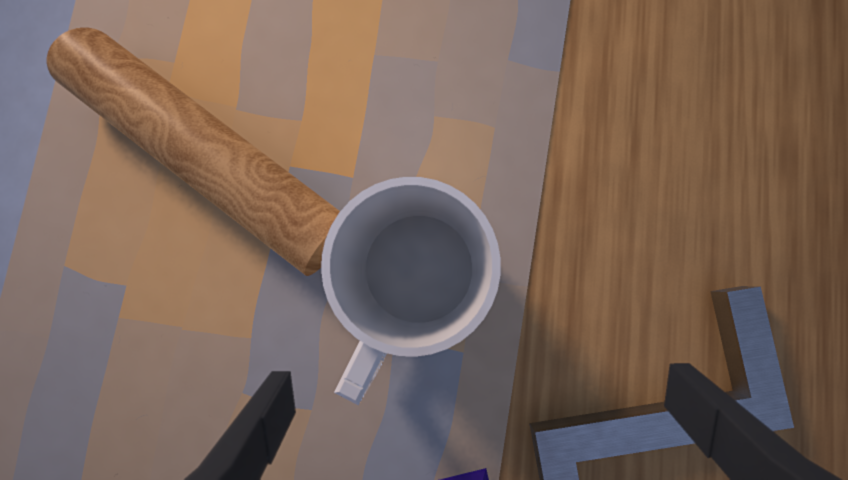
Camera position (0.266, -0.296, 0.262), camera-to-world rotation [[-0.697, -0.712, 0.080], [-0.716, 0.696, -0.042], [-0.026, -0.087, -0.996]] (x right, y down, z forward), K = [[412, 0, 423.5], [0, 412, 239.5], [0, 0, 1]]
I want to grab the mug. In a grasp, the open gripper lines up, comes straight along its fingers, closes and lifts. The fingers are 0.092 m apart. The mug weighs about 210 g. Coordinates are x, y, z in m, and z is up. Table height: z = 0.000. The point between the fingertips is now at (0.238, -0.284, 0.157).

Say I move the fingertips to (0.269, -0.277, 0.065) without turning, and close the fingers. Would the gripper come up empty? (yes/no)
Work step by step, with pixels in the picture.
Open fingertips: (304, 301) and (498, 296)
Their height above the table: 0.065 m
Way in: clear.
The fingers overlap it by 0.031 m from their tips.
Width at the pads: 0.070 m
Once gripped, the pads press on it about 5° from head-on.
Weight: about 210 g
Center of mass: (410, 278)
The pads can hold that.
Answer: no
